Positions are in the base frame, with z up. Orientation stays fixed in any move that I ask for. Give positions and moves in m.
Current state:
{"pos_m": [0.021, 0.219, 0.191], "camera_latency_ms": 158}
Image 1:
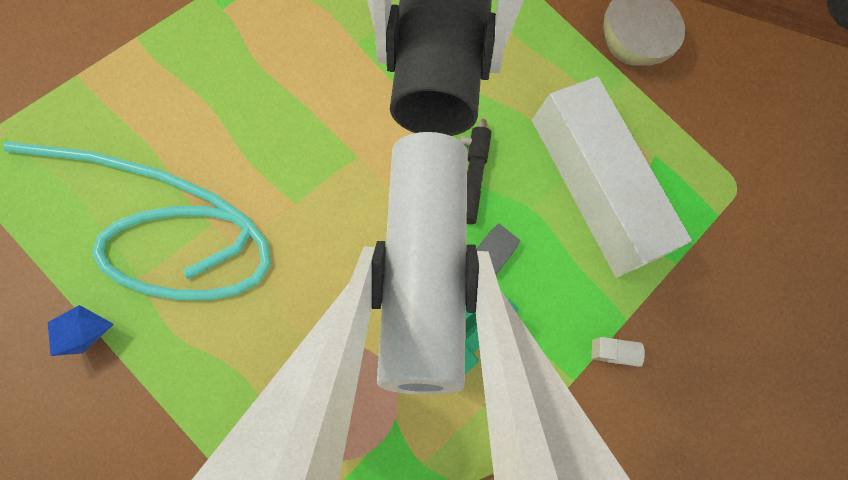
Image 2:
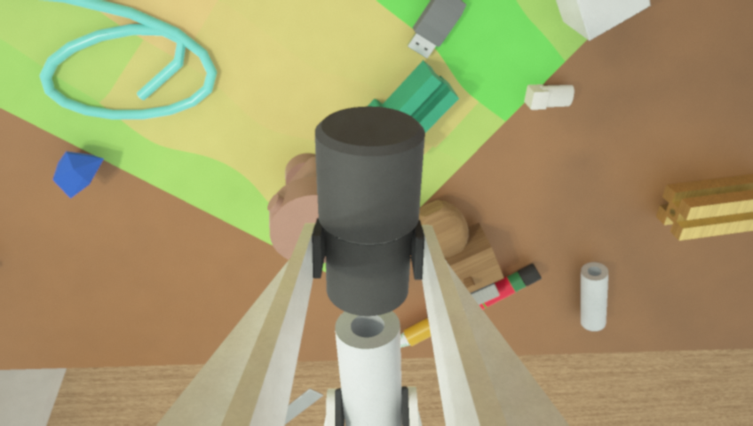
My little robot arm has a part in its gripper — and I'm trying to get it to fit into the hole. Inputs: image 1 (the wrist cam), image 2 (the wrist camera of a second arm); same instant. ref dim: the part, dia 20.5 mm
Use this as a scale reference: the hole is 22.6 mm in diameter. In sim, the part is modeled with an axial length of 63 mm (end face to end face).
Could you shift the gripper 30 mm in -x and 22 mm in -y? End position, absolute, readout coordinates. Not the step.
[-0.009, 0.197, 0.191]
